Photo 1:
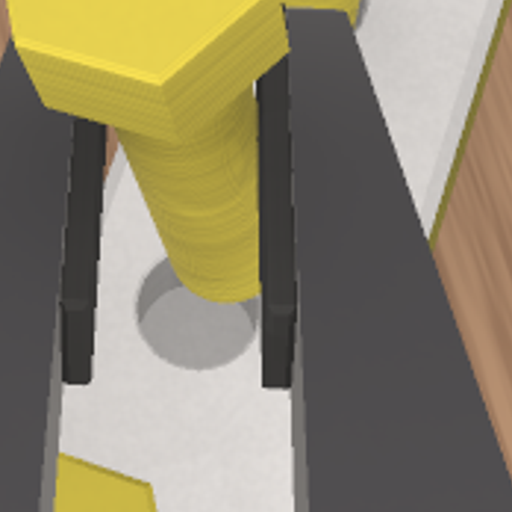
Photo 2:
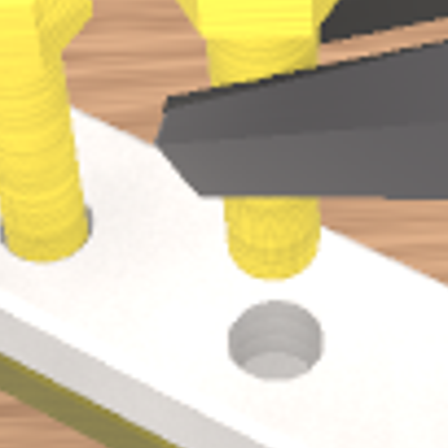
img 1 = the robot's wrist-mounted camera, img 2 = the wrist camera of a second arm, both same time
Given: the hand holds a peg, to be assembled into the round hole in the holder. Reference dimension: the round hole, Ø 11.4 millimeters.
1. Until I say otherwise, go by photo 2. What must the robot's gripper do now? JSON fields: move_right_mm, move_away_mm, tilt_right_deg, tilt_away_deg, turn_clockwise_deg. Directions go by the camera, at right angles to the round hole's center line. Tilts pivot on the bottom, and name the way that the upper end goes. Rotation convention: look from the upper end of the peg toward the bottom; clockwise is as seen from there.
{"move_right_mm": 0.4, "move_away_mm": -2.5, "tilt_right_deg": 2, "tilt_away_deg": 7, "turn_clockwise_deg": 0}
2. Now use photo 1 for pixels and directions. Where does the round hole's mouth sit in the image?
(198, 306)
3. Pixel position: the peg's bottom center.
(228, 245)
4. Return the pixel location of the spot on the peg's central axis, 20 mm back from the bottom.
(203, 167)
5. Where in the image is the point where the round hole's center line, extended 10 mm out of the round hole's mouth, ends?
(199, 276)
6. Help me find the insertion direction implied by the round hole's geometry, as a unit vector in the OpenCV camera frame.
[0.01, 0.35, 0.94]
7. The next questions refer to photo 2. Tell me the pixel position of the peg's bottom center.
(273, 240)
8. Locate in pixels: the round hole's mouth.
(275, 338)
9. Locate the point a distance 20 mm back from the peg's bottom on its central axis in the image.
(268, 144)
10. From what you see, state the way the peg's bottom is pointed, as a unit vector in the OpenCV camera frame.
[0.04, 0.38, 0.92]
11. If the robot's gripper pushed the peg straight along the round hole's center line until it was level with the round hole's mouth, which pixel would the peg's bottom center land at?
(272, 321)
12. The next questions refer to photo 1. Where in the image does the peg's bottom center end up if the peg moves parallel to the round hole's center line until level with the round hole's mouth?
(223, 298)
